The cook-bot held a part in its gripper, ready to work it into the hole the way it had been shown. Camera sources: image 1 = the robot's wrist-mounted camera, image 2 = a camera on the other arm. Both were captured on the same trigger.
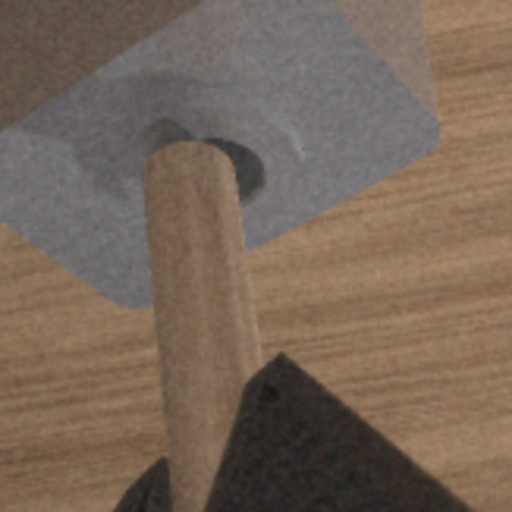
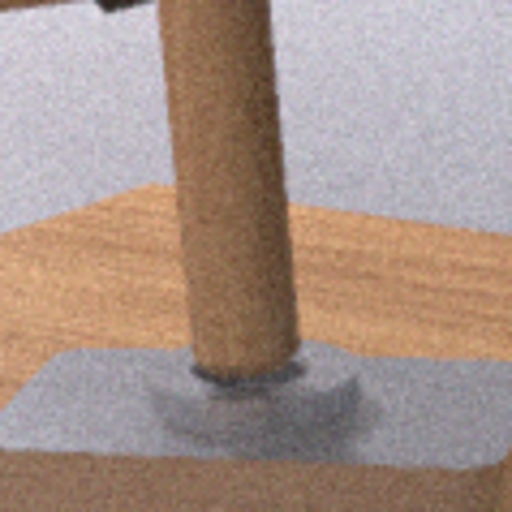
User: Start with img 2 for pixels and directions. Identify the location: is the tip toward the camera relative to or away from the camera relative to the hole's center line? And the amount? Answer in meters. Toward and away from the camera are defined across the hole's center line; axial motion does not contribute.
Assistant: toward, 0.004 m

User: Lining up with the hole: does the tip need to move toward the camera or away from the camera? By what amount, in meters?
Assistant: away, 0.004 m

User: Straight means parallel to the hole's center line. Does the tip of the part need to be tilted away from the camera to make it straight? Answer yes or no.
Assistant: yes

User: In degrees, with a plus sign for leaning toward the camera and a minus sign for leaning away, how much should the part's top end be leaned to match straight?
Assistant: +3.0°

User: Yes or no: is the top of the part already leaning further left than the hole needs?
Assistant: yes

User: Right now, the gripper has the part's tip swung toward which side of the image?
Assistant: Right
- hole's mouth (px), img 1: [213, 176]
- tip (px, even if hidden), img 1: [187, 167]
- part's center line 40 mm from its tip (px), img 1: [218, 426]
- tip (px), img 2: [248, 366]
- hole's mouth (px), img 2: [252, 368]
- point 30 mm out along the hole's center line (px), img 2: [243, 82]
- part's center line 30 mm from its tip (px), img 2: [220, 74]
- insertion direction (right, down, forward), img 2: [0.05, 0.91, 0.40]
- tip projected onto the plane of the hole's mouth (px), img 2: [248, 380]
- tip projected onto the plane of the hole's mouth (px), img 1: [187, 159]
